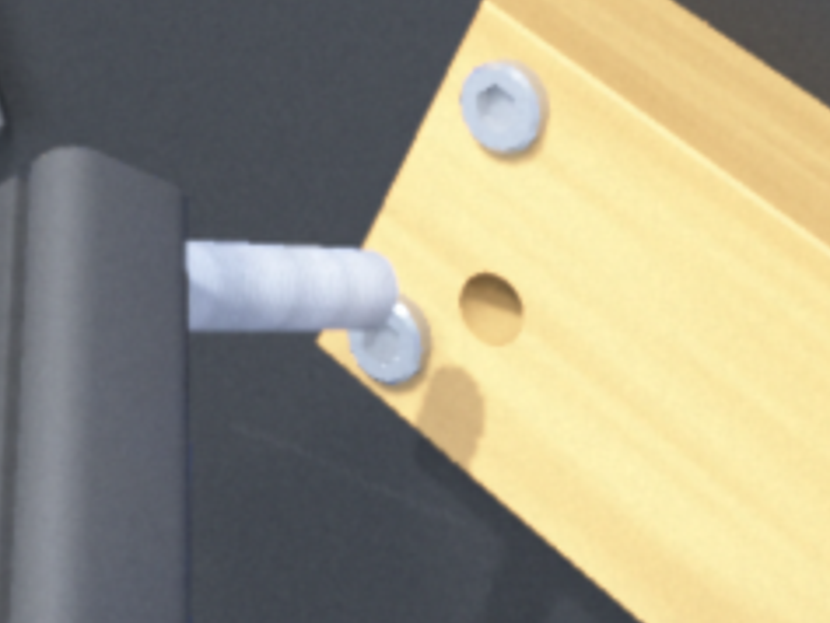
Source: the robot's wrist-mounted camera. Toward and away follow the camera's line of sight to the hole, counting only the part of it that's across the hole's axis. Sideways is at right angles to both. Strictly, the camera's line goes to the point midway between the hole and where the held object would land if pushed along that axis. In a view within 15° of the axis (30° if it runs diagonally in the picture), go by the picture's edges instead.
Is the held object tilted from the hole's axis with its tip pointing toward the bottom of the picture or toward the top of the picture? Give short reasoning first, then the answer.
Tip at (373, 290)
10 mm back along its center line: (285, 287)
If it were straight, that would be at (290, 334)
The difference has a component of 42.9 px toward the top of the picture
At about 16.04 px/mm, that's 42.9 / 16.04 = 2.7 mm
Its back end leans asin(2.7 / 10) = 16° that way, so its tip points toward the bottom of the picture
=> down

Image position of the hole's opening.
(491, 309)

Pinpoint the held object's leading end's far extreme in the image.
(352, 301)

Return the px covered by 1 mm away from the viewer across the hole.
11.1

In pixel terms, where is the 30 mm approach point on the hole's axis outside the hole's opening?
(256, 451)

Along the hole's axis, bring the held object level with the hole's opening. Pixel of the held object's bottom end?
(483, 230)

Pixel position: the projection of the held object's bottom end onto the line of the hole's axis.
(381, 375)
